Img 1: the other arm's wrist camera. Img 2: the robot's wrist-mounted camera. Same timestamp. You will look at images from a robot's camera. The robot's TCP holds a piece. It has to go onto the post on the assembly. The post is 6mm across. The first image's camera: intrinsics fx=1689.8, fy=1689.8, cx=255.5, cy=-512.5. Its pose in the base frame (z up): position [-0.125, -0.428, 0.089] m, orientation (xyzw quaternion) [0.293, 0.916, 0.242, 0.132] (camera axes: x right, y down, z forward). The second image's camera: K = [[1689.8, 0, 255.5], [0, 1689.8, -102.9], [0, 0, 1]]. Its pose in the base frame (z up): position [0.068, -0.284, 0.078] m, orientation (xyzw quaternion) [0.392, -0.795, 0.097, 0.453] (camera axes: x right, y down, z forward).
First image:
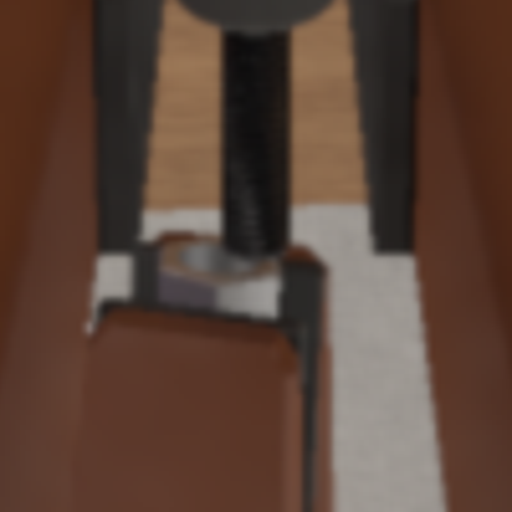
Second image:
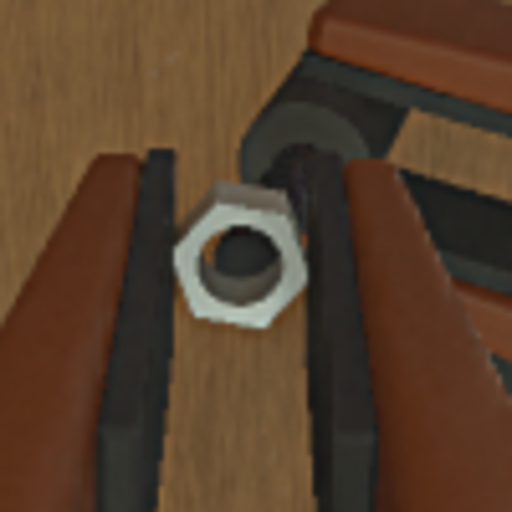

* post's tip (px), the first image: (256, 242)
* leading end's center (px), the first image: (219, 258)
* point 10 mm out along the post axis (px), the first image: (256, 353)
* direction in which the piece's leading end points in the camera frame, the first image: [0.06, -0.99, 0.09]
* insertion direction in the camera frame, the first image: [0.00, -0.99, -0.15]
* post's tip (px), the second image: (245, 265)
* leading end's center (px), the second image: (240, 239)
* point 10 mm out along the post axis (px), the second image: (211, 319)
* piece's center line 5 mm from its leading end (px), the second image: (240, 265)
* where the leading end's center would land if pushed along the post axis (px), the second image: (246, 231)
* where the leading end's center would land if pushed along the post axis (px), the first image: (219, 239)
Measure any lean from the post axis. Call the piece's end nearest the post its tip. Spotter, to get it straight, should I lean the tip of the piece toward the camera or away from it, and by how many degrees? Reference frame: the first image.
Toward the camera, 14°
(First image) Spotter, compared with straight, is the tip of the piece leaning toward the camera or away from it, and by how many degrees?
Away from the camera, 14°
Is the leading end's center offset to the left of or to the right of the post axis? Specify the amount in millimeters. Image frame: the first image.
left, 3 mm
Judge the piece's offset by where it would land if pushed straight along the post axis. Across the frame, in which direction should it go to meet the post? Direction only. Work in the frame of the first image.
right
